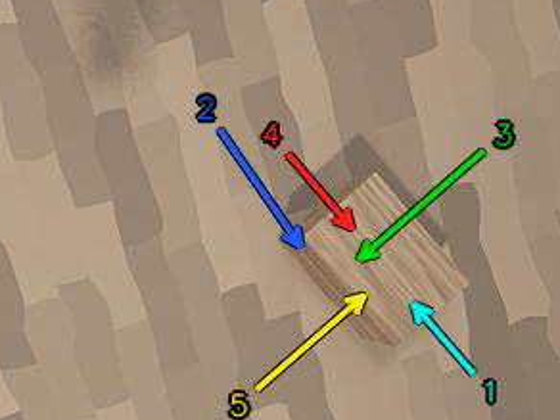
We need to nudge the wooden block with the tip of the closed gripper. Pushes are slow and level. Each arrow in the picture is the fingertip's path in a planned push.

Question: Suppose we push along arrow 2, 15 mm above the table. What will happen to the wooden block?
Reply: It slides, and turns counterclockwise by about 10° (seen from above).
